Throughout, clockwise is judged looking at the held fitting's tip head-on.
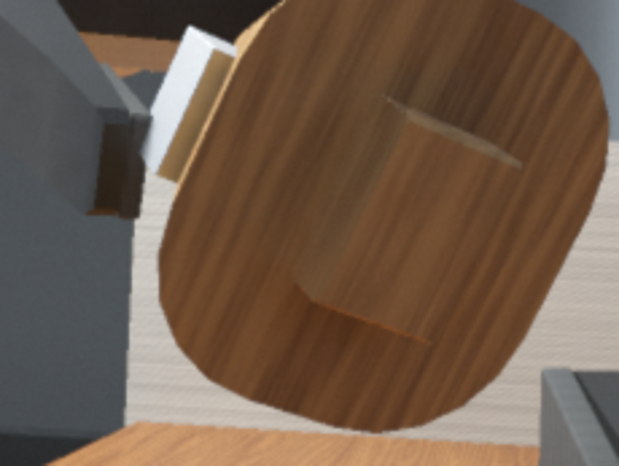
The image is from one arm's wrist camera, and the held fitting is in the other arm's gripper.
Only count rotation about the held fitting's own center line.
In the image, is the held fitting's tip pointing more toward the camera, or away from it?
toward
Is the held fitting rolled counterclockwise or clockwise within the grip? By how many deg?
17 deg clockwise
